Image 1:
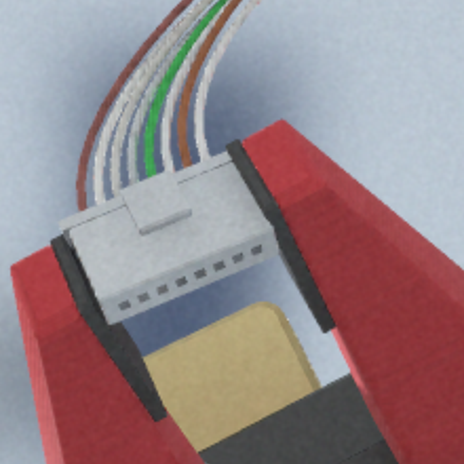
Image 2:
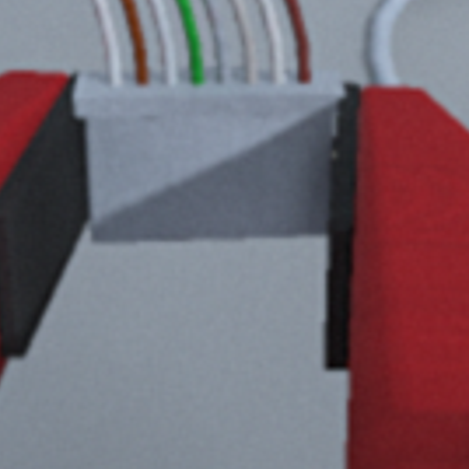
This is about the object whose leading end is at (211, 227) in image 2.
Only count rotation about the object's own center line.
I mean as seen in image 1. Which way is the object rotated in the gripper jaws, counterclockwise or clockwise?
clockwise

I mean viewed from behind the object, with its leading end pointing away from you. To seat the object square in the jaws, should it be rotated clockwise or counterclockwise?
clockwise

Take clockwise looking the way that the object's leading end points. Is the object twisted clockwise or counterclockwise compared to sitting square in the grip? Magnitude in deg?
counterclockwise, 8.4°

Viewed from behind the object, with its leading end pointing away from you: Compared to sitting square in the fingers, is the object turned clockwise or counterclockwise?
counterclockwise
